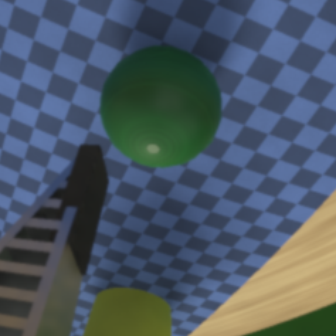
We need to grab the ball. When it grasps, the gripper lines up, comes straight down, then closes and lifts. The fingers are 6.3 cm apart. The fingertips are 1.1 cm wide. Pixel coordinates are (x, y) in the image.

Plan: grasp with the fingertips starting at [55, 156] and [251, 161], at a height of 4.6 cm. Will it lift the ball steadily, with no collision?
No.
